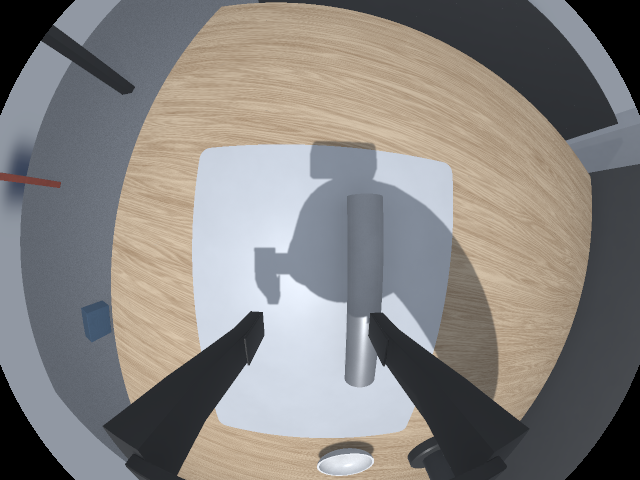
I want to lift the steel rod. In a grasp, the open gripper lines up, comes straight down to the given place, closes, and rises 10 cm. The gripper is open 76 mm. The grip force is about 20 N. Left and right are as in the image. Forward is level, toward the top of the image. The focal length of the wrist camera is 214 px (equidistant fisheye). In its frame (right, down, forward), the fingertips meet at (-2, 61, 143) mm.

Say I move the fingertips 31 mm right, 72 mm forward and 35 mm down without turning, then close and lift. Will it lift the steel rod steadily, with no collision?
No

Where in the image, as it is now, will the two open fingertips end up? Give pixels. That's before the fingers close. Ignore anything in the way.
(307, 223) and (396, 225)

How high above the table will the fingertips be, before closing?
11 mm
